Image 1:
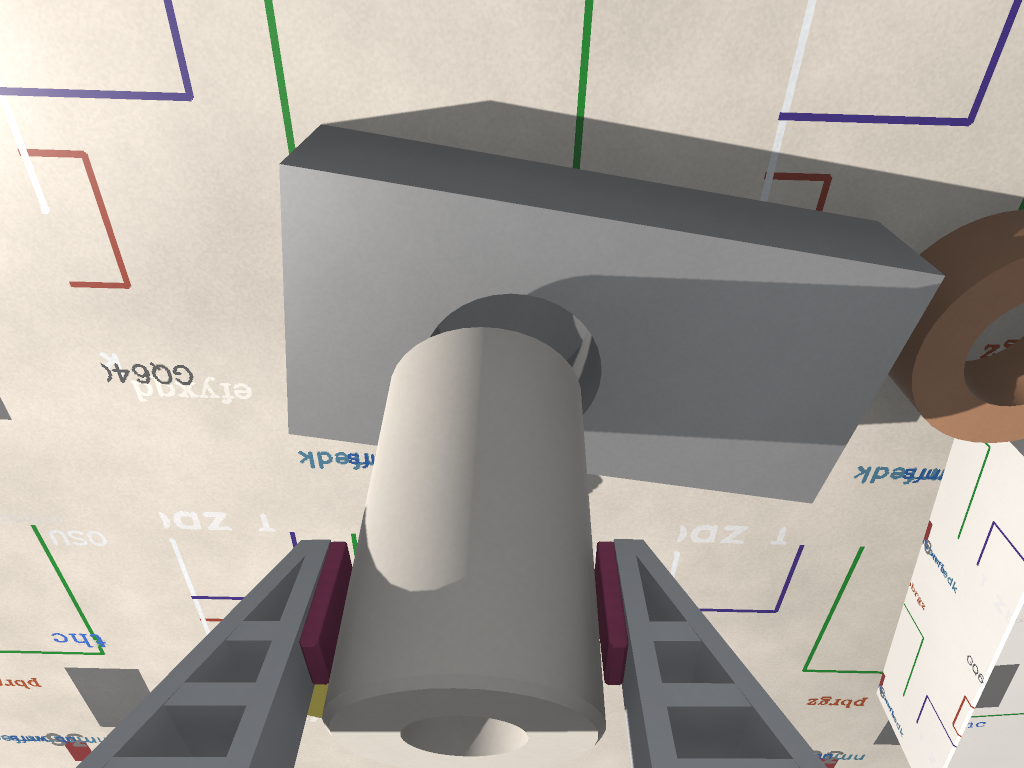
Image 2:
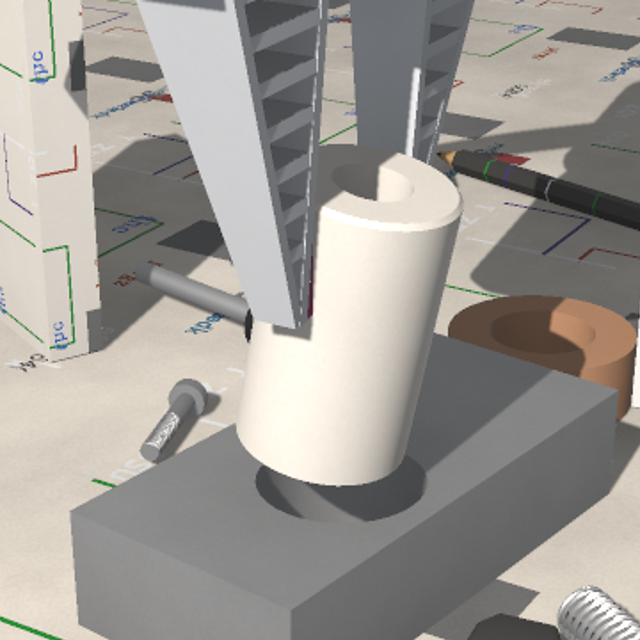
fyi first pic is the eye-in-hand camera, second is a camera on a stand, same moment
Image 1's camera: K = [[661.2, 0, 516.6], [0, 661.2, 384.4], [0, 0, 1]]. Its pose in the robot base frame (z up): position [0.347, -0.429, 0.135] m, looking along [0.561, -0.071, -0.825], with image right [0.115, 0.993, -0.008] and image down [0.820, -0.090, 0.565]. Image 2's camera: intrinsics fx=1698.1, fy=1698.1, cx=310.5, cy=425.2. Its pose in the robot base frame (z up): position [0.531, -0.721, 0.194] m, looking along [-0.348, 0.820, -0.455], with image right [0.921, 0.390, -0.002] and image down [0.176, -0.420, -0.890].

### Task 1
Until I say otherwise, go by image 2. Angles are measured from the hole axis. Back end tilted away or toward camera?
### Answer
toward
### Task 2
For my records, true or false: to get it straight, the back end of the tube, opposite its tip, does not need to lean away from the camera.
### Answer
False
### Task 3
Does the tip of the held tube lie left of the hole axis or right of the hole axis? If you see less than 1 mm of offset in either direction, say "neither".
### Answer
left
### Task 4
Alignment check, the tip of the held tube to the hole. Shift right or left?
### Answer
right
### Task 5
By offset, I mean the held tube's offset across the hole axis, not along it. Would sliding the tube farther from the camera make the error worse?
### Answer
No
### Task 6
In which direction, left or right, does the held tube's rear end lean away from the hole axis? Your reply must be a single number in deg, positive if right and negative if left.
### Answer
+10
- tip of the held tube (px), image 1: [485, 399]
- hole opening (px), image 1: [511, 374]
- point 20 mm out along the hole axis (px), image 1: [510, 439]
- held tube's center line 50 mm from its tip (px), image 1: [467, 687]
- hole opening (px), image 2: [341, 479]
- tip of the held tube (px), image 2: [320, 435]
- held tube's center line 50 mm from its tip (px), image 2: [366, 210]
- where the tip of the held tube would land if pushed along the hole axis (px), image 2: [320, 486]
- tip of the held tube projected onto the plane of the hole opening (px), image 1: [488, 364]
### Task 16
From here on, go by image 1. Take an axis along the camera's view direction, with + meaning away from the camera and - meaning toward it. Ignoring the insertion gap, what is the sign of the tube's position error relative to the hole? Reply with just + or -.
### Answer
-
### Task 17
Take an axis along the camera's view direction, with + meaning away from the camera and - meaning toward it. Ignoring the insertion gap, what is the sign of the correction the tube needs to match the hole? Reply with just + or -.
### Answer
+
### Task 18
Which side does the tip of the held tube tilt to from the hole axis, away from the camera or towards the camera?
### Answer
towards
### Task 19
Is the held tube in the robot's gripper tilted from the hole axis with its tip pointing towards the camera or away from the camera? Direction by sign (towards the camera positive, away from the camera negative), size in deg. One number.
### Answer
+11
